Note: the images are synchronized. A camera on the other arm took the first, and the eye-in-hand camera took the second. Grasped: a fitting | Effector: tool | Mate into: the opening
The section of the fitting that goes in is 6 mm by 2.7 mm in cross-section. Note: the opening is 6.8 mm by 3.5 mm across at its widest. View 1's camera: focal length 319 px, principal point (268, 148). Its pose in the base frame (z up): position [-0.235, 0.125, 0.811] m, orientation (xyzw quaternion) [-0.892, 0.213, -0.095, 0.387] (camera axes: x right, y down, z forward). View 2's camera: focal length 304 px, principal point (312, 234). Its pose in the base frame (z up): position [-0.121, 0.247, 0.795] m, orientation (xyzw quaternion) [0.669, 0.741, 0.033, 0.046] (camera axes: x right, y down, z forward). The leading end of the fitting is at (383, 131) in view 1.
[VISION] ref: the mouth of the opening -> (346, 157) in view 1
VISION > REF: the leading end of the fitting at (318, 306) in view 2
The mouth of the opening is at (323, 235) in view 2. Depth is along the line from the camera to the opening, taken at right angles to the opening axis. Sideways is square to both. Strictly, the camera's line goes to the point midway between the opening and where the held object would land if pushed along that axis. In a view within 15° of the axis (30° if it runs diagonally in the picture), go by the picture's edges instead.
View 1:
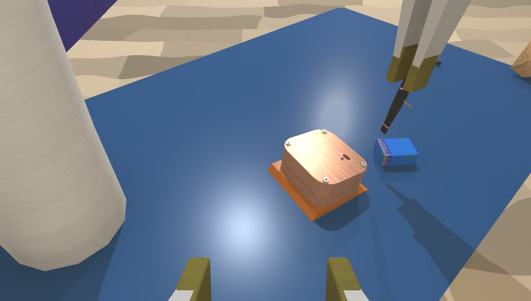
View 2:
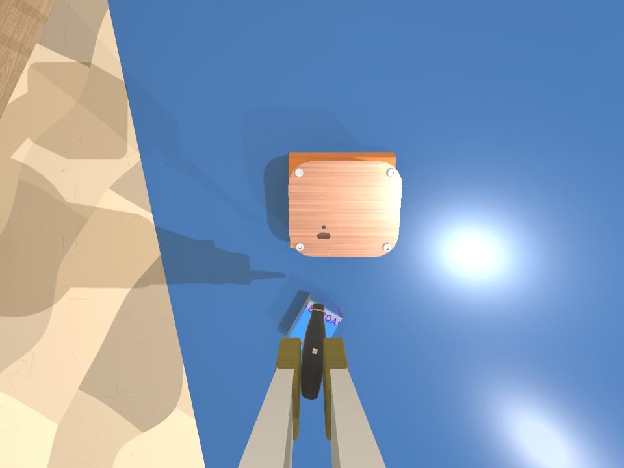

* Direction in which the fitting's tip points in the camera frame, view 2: [0.07, -0.27, 0.96]
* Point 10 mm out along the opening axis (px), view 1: (350, 146)
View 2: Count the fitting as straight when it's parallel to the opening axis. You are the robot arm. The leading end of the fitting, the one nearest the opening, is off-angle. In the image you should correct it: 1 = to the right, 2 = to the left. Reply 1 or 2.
2
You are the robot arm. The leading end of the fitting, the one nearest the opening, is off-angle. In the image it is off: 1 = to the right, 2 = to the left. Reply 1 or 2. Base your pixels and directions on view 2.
1
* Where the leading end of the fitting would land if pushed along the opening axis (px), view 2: (318, 292)
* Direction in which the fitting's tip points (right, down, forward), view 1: [-0.17, 0.75, 0.63]
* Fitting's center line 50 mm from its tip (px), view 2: (310, 384)
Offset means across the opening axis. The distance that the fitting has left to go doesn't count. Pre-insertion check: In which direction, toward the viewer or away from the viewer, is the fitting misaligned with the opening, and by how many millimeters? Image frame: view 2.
Away from the viewer, 30.7 mm
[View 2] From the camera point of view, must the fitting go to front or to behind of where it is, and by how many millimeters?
To front, 30.7 mm
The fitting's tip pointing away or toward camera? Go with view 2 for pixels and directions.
toward
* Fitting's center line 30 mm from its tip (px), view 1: (400, 98)
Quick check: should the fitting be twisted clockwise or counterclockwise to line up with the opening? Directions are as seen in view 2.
counterclockwise
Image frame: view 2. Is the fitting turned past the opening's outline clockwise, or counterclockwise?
clockwise
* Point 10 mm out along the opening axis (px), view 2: (324, 240)
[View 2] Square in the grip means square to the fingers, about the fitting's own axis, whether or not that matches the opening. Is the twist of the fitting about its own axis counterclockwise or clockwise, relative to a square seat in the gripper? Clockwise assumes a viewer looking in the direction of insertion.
Clockwise
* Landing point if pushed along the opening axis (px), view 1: (376, 147)
